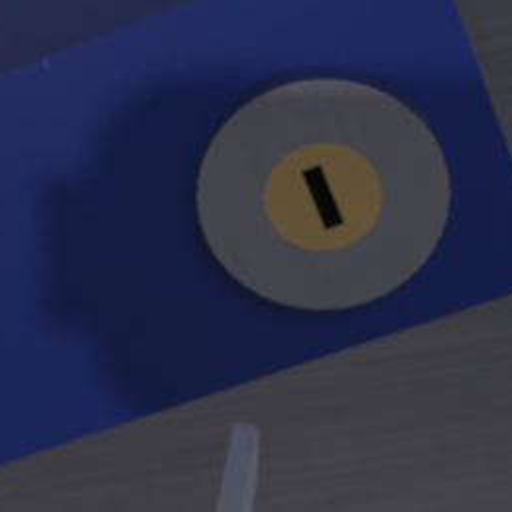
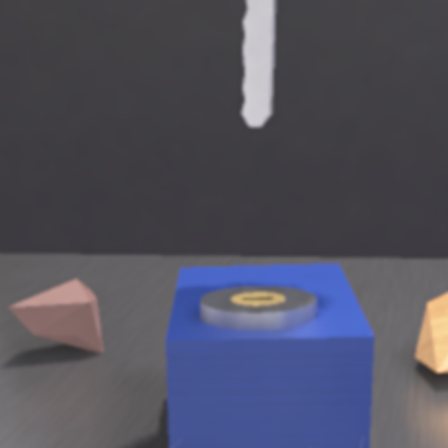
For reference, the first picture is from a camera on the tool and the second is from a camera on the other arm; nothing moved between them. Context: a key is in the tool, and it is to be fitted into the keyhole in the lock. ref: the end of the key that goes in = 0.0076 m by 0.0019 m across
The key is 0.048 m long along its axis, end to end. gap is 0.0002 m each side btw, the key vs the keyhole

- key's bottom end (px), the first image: [247, 440]
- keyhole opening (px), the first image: [322, 197]
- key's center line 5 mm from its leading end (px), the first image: [241, 476]
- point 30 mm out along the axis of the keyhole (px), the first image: [344, 336]
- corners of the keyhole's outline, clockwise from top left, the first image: [300, 171], [320, 164], [344, 223], [325, 230]
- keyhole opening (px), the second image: [258, 298]
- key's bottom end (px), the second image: [255, 126]
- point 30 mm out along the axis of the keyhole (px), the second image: [257, 176]
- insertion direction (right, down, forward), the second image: [0.04, 0.92, 0.39]
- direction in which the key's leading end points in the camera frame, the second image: [-0.01, 0.96, 0.28]
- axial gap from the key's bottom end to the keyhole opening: 41 mm
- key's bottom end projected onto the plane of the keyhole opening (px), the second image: [255, 289]
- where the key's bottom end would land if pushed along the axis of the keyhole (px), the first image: [242, 228]
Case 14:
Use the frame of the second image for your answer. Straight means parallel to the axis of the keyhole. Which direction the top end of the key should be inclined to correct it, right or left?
It should be inclined to the left.
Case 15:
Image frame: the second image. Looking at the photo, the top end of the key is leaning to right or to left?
right
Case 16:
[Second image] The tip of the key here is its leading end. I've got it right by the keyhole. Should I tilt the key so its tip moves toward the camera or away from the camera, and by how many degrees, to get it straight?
Tip away from the camera, 7°
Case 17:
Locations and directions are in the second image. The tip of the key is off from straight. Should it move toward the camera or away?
away
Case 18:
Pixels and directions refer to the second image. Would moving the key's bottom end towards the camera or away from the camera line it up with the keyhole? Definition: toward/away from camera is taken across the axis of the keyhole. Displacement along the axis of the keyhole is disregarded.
towards
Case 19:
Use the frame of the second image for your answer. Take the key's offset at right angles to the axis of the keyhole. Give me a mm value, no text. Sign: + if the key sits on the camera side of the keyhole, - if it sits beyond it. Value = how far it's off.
-10
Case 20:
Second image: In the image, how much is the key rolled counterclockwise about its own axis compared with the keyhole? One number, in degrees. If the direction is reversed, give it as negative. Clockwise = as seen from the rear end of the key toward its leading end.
-22
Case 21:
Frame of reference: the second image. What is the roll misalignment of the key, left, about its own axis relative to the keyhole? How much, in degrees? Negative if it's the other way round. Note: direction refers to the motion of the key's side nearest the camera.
22
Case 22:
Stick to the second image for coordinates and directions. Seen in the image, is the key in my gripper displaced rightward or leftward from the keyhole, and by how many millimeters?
Leftward, 1 mm
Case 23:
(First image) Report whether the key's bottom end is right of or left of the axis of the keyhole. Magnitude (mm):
10 mm left
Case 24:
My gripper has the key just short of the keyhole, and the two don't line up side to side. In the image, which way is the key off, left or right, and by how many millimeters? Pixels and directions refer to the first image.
Left, 10 mm
